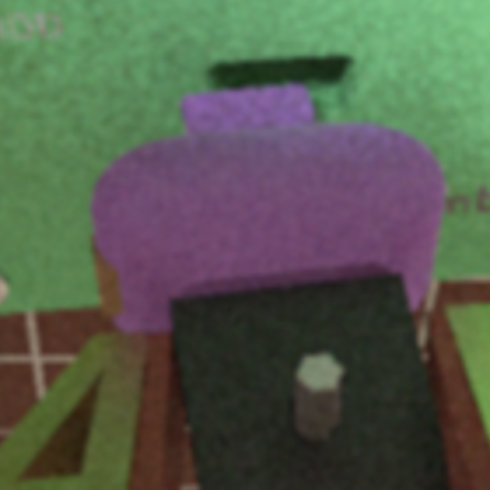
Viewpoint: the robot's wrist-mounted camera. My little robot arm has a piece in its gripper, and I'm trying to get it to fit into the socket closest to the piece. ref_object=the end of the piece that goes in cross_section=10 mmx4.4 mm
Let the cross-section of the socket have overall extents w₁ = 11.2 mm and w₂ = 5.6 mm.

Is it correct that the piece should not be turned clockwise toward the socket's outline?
Yes

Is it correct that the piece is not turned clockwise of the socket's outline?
No

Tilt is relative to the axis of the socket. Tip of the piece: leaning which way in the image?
Left

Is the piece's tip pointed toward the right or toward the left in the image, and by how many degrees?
Toward the left, 5°

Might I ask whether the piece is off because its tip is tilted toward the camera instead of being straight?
Yes

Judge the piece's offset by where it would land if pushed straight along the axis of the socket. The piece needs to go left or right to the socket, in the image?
Right
